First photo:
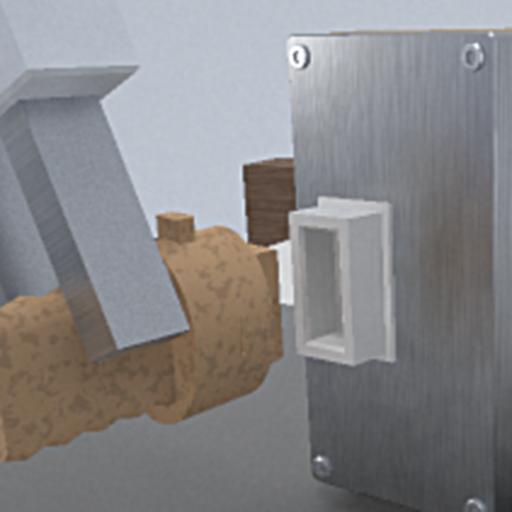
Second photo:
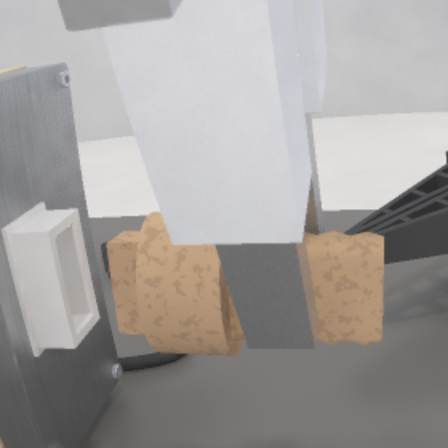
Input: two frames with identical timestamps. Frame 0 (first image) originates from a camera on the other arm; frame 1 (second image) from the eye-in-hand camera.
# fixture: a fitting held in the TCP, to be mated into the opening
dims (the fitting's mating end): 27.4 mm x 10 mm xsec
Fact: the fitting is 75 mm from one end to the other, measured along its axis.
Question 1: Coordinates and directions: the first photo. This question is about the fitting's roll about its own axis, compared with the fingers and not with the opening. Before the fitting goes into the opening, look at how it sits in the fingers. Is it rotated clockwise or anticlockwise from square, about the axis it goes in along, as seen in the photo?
It's rotated clockwise from square.
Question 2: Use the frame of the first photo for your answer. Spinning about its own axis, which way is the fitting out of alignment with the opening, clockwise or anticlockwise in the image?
It's out clockwise.
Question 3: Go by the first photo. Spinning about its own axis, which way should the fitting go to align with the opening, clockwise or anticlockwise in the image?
It should go anticlockwise.
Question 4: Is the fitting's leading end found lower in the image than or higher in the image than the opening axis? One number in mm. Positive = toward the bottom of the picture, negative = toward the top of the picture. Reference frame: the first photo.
-1
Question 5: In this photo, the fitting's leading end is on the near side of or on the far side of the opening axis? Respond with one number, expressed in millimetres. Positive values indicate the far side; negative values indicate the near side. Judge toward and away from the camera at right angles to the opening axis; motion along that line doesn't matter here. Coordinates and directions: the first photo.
3
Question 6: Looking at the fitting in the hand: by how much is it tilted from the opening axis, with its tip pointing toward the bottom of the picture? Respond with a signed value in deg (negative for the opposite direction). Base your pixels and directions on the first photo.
-2
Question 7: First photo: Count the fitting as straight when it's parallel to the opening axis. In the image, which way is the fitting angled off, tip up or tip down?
Tip up
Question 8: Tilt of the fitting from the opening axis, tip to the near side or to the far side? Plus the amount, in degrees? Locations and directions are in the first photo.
Near side, 1 deg
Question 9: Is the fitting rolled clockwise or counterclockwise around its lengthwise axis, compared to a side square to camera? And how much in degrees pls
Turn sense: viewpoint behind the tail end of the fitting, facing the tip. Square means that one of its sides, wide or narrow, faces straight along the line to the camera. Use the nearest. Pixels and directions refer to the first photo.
Clockwise, 22 deg
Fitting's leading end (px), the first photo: (266, 300)
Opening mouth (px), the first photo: (321, 289)
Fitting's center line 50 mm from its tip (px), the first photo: (92, 355)
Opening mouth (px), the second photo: (75, 278)
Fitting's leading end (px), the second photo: (118, 282)
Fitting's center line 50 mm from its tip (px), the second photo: (288, 287)
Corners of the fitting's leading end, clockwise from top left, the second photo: (106, 244), (119, 233), (130, 316), (118, 331)
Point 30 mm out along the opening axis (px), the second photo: (166, 276)
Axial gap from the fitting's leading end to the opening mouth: 16 mm
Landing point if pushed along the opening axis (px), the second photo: (71, 283)
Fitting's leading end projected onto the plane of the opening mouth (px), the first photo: (312, 288)
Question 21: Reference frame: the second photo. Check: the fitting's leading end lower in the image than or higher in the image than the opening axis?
Lower
